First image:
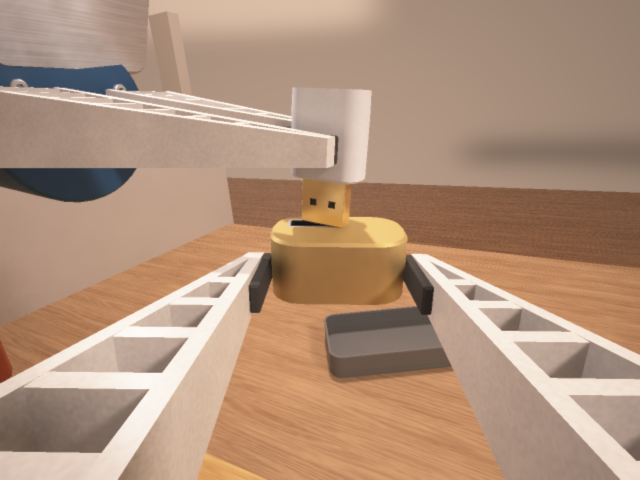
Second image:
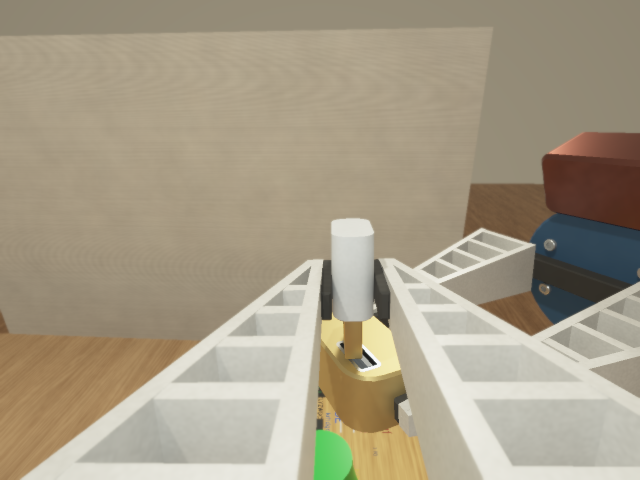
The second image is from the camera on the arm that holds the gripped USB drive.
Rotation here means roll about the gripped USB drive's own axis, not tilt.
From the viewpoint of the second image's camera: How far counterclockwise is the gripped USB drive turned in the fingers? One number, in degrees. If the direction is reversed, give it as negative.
0
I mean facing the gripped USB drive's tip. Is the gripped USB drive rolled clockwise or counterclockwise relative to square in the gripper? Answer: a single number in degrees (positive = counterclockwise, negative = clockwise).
0
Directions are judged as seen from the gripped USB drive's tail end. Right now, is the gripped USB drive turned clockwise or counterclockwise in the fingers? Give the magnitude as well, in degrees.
0°
